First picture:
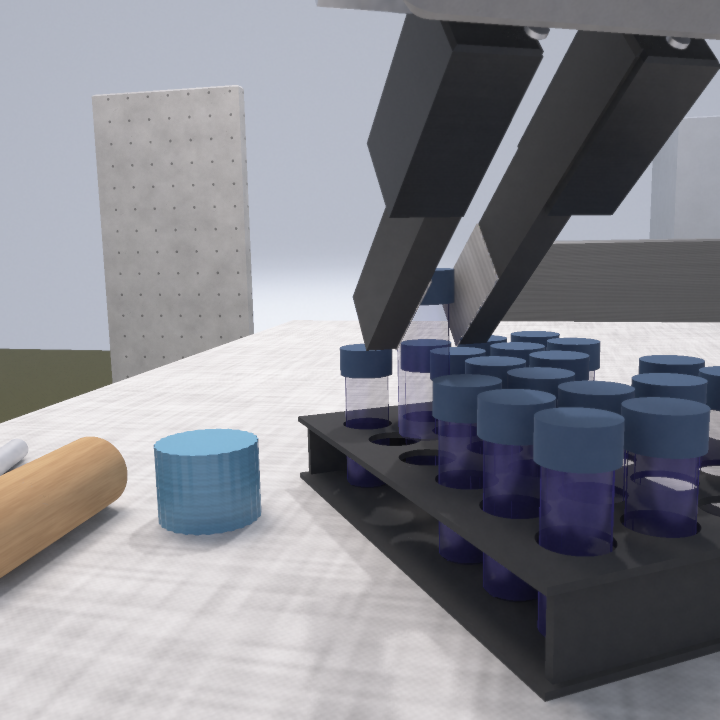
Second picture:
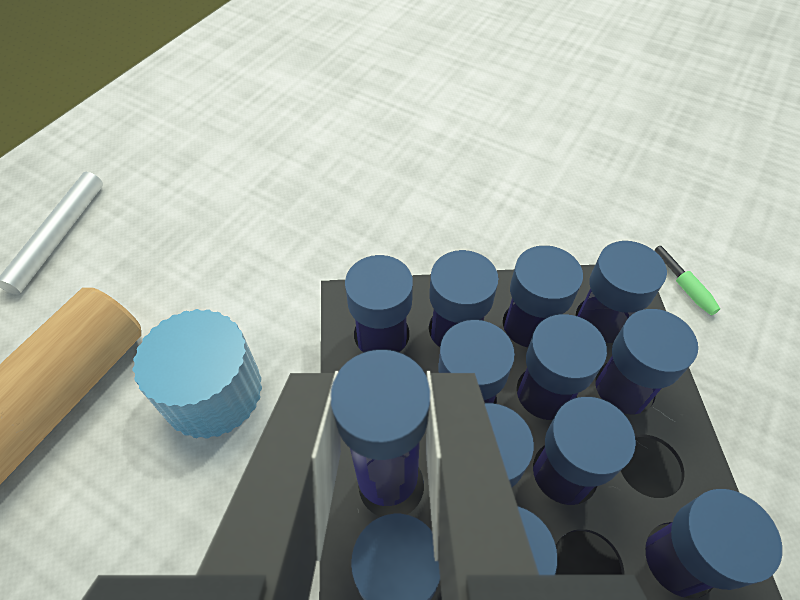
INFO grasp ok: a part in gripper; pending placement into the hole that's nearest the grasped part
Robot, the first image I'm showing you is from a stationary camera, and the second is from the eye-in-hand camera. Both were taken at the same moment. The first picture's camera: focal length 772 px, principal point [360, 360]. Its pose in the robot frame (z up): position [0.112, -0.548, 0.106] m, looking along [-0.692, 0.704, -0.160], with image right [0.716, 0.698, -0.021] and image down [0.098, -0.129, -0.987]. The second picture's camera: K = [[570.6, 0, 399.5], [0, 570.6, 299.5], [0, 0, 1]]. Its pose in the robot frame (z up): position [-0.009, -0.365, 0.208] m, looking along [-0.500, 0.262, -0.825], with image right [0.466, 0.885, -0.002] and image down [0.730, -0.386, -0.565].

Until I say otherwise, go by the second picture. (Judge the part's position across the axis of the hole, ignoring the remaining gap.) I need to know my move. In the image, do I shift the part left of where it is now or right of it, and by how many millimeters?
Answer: Right of it, 1.0 mm
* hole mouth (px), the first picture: [427, 457]
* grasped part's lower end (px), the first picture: [424, 434]
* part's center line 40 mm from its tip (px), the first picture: [422, 321]
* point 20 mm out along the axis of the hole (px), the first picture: [427, 401]
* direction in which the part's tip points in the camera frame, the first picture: [0.03, 0.99, 0.16]
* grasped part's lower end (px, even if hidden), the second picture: [387, 476]
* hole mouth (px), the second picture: [391, 484]
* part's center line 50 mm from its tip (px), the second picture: [381, 408]
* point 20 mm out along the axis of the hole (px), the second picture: [390, 463]
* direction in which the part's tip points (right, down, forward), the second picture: [0.01, 0.56, 0.83]
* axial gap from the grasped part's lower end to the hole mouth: 8.2 mm
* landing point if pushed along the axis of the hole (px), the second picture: [388, 484]
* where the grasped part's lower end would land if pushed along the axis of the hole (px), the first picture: [424, 457]
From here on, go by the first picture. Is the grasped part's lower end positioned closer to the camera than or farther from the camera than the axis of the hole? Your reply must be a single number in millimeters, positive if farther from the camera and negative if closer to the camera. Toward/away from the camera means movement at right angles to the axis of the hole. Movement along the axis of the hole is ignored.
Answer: -0.3
